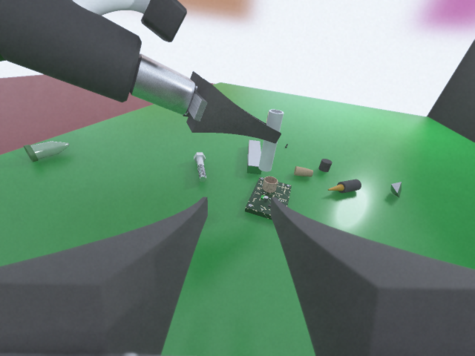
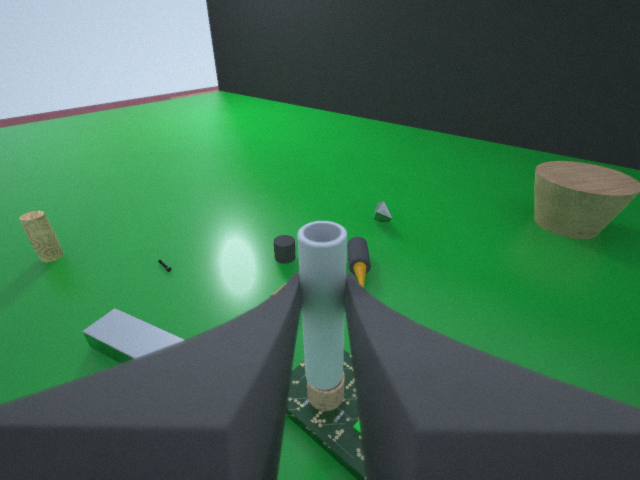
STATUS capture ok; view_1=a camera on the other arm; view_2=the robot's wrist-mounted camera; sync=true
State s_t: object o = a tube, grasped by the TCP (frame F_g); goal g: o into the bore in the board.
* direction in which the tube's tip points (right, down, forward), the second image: [0.01, 0.85, 0.53]
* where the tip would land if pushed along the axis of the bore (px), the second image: (323, 400)
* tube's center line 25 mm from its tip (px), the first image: (268, 152)
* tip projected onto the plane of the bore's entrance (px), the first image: (262, 180)

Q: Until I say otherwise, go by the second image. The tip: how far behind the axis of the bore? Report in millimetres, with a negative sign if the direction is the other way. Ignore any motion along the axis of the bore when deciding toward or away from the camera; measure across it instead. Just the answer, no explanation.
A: -15

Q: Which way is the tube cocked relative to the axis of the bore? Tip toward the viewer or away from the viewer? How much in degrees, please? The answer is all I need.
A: 0 degrees
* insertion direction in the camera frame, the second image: [0.00, 0.85, 0.53]
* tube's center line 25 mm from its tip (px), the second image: (323, 338)
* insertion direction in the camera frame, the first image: [-0.10, 0.83, 0.55]
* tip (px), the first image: (264, 168)
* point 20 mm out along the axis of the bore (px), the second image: (326, 352)
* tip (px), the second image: (324, 372)
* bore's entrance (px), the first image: (271, 180)
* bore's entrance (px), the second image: (325, 376)

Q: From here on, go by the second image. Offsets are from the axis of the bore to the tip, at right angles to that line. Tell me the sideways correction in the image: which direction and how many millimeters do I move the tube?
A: Right, 1 mm

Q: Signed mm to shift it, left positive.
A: -1 mm

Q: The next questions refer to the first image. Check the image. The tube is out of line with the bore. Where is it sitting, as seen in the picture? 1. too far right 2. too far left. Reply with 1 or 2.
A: 2

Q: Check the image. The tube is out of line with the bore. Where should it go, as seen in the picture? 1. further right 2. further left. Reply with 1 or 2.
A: 1
